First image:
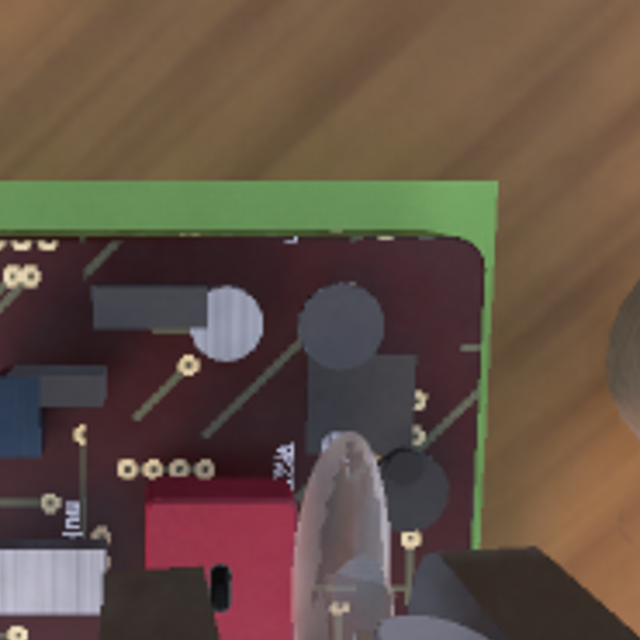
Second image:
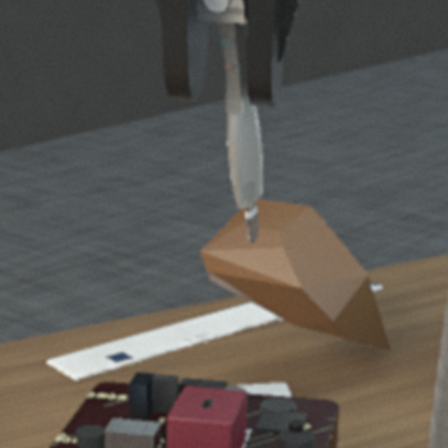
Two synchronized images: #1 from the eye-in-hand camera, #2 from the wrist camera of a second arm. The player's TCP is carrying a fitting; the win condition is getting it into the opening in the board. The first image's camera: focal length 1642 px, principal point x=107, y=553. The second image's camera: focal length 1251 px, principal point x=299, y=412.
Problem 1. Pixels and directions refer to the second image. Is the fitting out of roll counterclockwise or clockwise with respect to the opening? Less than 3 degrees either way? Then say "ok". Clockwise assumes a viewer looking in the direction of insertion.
Clockwise
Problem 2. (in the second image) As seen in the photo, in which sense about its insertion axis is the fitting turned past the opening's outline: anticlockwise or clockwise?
clockwise
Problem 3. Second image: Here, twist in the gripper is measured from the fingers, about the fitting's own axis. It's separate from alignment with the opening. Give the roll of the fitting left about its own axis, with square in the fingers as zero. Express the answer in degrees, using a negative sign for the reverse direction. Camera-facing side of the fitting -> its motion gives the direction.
15
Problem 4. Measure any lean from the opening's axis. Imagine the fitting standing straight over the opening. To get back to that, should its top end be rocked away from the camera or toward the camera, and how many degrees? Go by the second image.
Away from the camera, 9 degrees.
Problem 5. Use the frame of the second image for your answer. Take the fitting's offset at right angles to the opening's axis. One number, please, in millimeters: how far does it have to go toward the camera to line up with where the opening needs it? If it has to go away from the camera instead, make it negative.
+15.8 mm
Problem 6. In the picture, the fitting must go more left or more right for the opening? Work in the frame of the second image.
More left
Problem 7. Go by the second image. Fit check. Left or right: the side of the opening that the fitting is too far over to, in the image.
Right
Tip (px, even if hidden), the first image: x=329, y=448
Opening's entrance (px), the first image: x=220, y=588
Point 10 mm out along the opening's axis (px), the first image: x=224, y=617
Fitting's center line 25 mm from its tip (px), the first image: x=342, y=601
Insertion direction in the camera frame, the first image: [0.03, -0.22, 0.97]
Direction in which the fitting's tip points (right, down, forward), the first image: [0.09, -0.39, 0.91]
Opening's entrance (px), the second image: x=207, y=403
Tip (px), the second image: x=254, y=241
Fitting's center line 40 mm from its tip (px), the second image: x=235, y=52
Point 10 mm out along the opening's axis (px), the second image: x=207, y=358
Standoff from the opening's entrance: 29.6 mm
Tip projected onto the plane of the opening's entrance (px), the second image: x=253, y=372
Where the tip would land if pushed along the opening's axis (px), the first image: x=295, y=392
